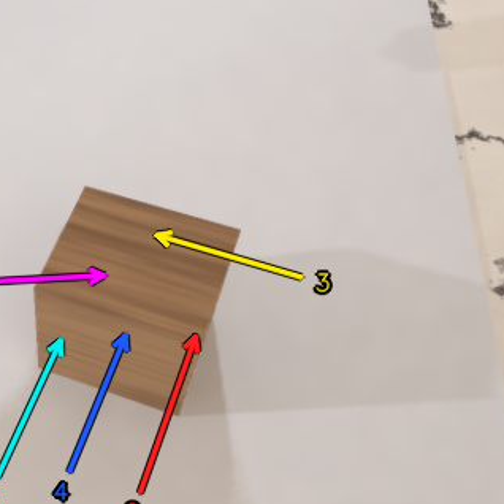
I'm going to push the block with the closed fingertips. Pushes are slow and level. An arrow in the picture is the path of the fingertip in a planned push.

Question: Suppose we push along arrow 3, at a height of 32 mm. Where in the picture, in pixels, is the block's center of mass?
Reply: [132, 303]

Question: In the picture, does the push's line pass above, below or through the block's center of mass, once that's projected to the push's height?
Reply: Above it

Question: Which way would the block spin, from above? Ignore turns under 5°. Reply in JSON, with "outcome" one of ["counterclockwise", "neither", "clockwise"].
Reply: {"outcome": "counterclockwise"}
